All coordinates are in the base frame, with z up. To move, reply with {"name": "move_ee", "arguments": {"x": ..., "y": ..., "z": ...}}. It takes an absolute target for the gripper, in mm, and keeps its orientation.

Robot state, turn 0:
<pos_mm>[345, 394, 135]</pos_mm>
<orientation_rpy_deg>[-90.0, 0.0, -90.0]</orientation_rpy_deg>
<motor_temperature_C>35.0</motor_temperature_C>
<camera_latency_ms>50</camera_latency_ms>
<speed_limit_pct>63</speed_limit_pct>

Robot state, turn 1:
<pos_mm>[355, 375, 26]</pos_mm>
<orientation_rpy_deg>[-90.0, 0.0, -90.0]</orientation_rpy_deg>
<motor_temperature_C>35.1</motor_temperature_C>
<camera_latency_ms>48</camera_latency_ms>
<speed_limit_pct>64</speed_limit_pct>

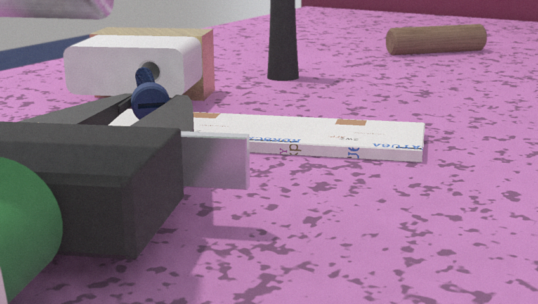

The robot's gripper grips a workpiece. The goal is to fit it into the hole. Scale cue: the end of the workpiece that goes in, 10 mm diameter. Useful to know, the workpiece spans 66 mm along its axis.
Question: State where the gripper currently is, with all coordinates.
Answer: [355, 375, 26]
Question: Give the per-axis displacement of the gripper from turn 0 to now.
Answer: [10, -19, -109]
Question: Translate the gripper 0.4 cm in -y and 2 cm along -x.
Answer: {"name": "move_ee", "arguments": {"x": 335, "y": 371, "z": 26}}
